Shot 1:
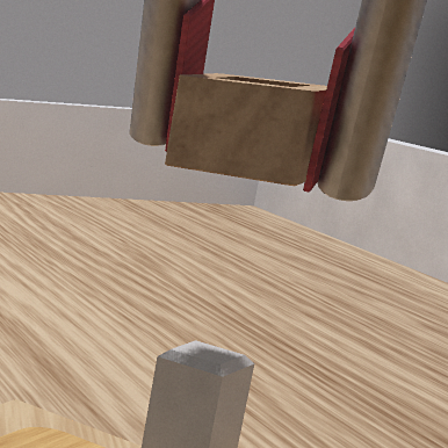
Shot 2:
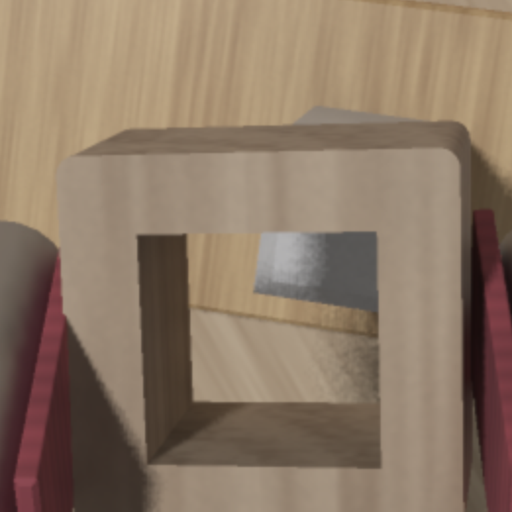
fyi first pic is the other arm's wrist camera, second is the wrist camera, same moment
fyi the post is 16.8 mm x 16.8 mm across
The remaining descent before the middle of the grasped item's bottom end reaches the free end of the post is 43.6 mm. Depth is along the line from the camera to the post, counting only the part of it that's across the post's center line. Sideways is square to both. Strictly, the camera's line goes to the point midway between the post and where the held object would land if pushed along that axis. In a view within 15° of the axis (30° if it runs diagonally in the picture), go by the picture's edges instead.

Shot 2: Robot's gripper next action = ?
Turn the grasped item 9° clockwise, as seen from its tail end. Shift the grasped item 0.5 mm to the left and 1.0 mm toward the bottom of the picture. Then guide it straight on.
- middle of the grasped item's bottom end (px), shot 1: (245, 170)
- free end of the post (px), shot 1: (207, 352)
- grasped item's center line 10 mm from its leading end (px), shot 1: (254, 125)
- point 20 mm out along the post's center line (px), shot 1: (222, 270)
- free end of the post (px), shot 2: (339, 230)
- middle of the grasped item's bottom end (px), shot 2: (292, 300)
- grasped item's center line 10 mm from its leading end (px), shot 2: (276, 324)
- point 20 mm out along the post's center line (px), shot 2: (318, 263)
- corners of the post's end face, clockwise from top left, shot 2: (287, 161), (410, 179), (392, 299), (271, 280)
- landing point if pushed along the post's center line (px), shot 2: (345, 221)
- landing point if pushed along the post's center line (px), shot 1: (211, 351)
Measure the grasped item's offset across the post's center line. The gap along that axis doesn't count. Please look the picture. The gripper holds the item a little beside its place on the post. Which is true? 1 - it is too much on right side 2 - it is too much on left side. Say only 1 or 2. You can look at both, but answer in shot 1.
1
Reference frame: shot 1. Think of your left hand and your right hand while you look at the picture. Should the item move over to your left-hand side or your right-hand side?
It should move over to the left-hand side.
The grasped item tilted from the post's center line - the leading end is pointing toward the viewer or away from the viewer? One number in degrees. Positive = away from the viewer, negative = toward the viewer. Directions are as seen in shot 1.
0
